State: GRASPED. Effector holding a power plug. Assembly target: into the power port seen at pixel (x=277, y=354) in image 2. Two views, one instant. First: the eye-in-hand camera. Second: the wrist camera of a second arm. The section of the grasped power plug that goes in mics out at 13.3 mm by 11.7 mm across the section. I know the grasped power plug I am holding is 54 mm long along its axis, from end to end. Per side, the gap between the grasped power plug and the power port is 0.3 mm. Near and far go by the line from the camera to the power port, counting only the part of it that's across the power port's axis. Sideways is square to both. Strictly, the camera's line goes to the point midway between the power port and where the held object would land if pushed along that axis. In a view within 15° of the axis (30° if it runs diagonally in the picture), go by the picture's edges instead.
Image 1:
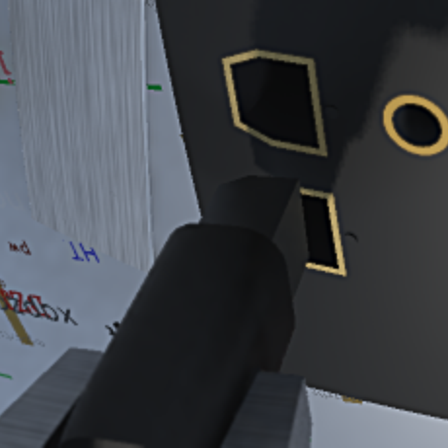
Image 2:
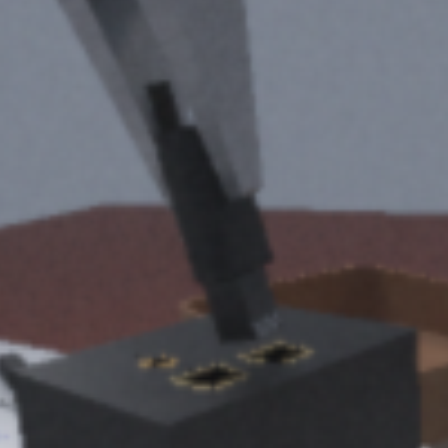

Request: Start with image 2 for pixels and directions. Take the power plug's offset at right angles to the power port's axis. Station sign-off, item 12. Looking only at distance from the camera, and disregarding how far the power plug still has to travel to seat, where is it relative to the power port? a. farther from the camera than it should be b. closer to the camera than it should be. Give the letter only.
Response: b
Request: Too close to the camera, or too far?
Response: Too close.
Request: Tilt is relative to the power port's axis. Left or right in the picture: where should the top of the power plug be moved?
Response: Right
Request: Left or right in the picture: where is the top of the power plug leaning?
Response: Left
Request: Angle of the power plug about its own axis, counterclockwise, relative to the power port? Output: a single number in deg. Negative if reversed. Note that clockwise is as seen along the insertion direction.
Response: 0
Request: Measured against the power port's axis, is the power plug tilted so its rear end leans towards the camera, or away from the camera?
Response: away
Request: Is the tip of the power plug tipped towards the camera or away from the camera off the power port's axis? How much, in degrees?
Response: 5° towards
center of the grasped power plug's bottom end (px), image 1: [263, 215]
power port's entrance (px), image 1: [295, 226]
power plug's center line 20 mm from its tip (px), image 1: [223, 303]
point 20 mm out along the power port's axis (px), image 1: [234, 316]
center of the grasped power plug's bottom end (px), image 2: [254, 334]
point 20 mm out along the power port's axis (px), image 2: [272, 278]
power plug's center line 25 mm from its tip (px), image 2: [225, 239]
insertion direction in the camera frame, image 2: [0.08, 0.99, 0.11]
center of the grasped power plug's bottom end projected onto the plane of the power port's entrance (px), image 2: [256, 362]
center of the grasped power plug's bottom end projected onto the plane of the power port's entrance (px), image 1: [286, 184]
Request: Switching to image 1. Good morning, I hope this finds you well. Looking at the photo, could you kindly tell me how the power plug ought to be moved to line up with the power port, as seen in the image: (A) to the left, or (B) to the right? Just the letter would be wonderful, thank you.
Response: B
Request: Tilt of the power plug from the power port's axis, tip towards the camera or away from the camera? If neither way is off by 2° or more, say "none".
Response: away
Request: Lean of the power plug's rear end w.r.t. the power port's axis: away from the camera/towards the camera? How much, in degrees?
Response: 12° towards
